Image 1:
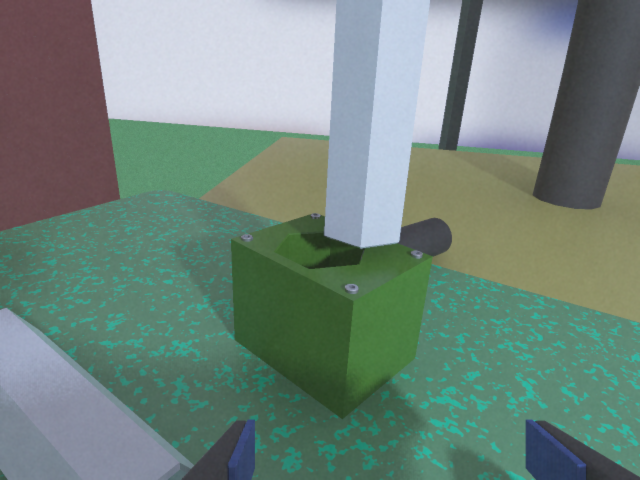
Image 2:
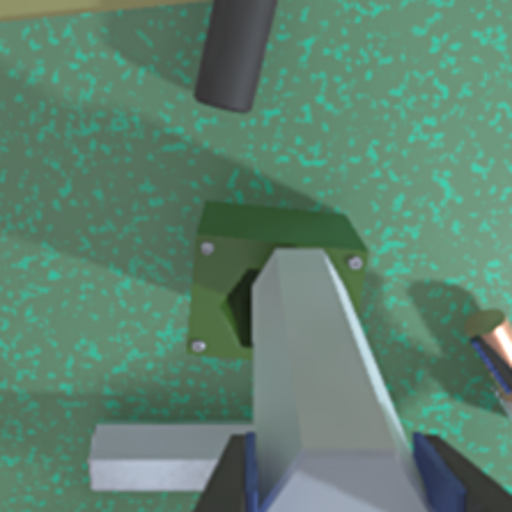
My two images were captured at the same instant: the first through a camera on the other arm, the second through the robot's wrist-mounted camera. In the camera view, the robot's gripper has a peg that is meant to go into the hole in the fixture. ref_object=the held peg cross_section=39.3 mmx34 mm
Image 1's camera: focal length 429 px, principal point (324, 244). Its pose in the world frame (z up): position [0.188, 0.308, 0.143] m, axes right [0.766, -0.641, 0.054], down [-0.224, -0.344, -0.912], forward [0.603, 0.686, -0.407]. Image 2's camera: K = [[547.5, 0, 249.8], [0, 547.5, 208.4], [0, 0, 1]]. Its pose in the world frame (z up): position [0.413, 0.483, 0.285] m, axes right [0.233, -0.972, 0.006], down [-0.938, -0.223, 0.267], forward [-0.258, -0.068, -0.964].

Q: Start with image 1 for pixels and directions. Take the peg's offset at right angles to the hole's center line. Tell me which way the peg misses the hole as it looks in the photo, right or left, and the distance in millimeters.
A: Right, 18.5 millimeters
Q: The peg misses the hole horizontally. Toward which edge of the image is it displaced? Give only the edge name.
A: right
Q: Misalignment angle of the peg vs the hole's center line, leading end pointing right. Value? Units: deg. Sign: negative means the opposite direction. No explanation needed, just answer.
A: 0
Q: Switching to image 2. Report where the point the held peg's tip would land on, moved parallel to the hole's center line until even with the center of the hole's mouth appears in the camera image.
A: (296, 279)
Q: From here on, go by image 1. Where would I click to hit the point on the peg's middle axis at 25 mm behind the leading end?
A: (366, 182)
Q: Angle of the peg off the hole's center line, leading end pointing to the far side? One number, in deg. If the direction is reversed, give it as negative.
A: 0
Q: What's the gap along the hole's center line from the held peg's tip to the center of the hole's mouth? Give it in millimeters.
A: 6.5 mm
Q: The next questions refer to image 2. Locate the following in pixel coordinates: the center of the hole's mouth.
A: (268, 310)
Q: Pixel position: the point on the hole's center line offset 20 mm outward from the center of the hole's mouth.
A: (270, 332)
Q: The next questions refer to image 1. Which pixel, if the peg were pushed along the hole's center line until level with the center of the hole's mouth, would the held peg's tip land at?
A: (360, 245)
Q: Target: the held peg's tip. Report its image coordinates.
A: (361, 233)
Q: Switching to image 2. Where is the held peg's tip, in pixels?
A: (297, 285)
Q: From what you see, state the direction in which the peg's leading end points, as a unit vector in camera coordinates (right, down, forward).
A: [0.00, -0.27, 0.96]
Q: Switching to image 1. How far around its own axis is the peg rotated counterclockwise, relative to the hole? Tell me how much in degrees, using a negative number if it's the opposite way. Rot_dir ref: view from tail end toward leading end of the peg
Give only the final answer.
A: 6
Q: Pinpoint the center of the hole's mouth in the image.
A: (321, 247)
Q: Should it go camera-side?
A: Yes.
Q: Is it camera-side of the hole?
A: No.
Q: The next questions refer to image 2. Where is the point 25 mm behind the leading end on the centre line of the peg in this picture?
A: (303, 311)
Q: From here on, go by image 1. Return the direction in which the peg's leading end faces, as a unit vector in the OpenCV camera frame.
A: [-0.05, 0.91, 0.40]
